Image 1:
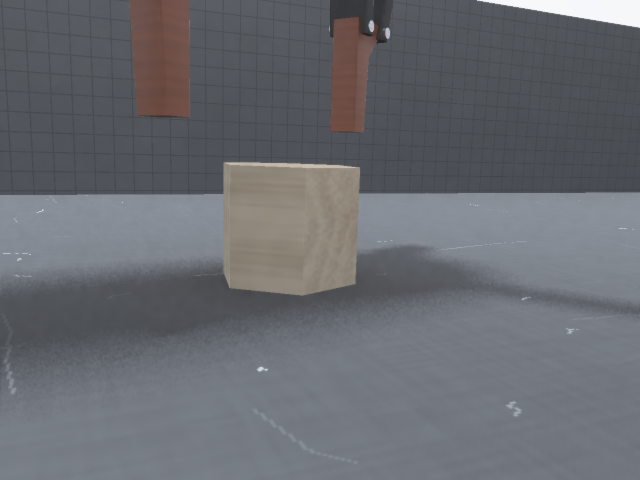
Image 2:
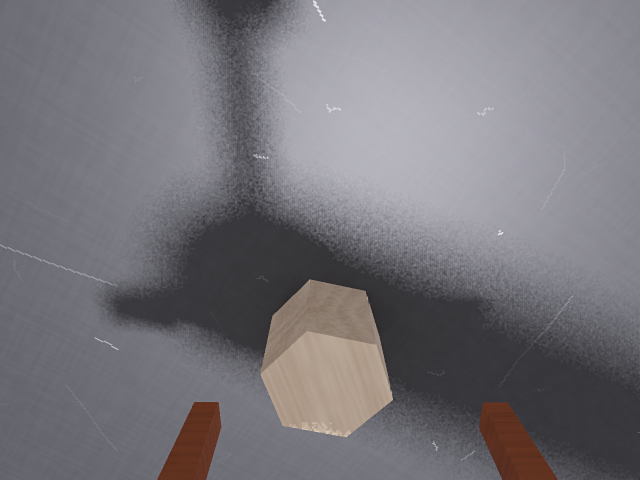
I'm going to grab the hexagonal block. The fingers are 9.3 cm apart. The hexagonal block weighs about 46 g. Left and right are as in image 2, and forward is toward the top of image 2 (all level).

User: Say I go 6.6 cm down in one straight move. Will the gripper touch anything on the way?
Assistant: Yes
